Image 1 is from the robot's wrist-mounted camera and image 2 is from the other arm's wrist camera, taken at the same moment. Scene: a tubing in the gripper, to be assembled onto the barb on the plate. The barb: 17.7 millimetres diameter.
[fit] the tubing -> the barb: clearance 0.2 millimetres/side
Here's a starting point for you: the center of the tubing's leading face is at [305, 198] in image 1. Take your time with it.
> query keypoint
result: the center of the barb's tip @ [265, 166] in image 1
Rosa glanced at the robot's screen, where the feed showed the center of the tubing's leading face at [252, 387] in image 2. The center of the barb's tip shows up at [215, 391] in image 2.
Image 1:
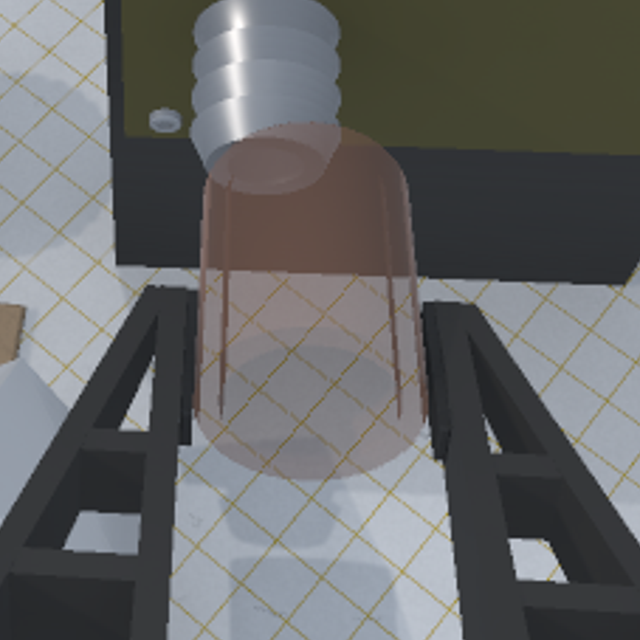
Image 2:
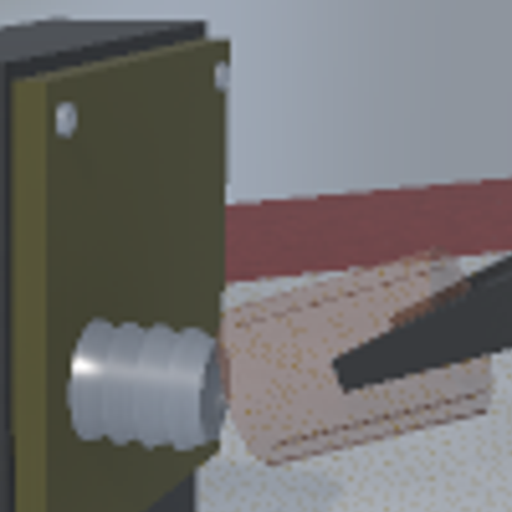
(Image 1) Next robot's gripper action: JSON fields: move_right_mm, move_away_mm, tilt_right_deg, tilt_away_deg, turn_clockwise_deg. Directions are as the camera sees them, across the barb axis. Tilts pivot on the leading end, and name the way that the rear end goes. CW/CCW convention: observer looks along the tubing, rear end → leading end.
{"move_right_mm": -4.6, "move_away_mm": -0.3, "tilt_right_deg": 0, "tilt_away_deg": 20, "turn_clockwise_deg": 0}
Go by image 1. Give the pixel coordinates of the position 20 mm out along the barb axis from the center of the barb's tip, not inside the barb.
[264, 326]
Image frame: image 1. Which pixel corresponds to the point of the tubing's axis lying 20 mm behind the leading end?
[308, 327]
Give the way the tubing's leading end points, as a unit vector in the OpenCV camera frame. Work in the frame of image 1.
[0.07, -0.64, 0.76]
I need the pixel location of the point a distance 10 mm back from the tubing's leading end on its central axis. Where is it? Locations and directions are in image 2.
[318, 369]
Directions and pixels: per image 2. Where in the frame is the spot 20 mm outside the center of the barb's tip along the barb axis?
[355, 405]
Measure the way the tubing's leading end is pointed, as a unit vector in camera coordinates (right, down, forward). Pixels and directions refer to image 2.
[-0.84, 0.23, 0.49]
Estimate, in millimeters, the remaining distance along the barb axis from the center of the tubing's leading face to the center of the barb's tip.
4.0 mm
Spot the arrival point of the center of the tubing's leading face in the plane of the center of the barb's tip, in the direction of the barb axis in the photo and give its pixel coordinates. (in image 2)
[225, 384]
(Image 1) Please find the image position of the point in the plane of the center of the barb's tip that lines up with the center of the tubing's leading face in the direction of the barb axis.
[305, 168]
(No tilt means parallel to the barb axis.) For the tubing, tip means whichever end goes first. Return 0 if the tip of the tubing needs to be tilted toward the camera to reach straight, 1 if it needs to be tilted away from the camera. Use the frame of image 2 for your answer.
0
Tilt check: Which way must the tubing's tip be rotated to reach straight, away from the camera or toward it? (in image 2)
The tip must be rotated 6° toward the camera.
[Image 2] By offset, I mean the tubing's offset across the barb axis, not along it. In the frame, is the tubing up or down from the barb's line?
It's up from the line in the frame.
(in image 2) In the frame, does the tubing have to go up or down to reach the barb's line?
It has to go down in the frame.
